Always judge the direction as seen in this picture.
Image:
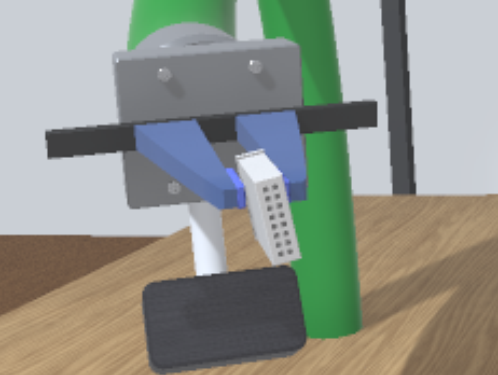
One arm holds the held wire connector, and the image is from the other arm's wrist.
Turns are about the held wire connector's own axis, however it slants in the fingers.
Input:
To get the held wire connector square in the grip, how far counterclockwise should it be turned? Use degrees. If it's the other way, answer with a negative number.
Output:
-9

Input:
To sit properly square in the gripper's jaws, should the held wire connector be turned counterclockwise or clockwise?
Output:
clockwise
